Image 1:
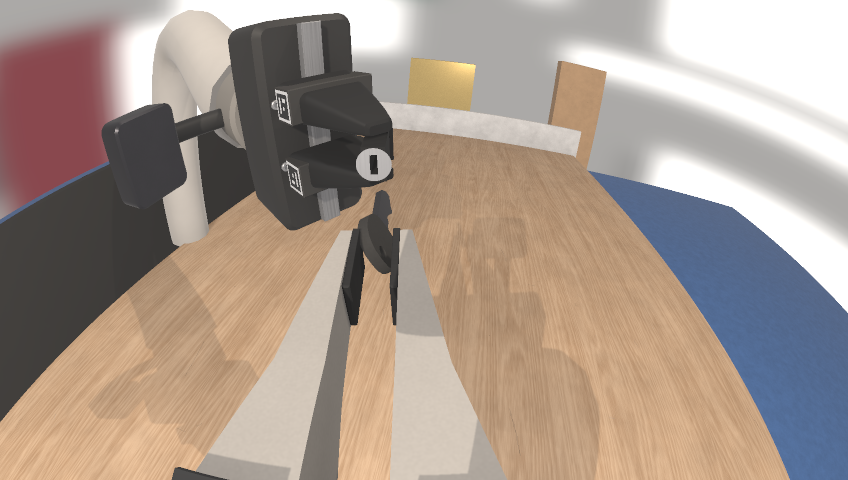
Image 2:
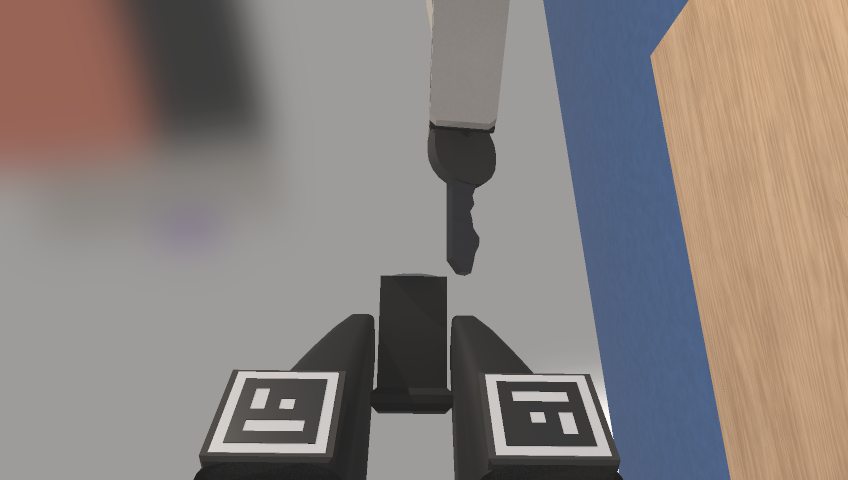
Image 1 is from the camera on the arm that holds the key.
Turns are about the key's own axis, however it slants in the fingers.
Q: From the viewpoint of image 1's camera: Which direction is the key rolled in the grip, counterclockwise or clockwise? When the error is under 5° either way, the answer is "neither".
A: Counterclockwise
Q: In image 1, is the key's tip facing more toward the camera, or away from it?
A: Away
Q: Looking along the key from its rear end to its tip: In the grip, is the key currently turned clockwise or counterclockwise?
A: Counterclockwise
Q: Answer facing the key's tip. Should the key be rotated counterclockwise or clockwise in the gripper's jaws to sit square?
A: Counterclockwise
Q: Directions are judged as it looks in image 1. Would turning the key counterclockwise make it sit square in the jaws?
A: No
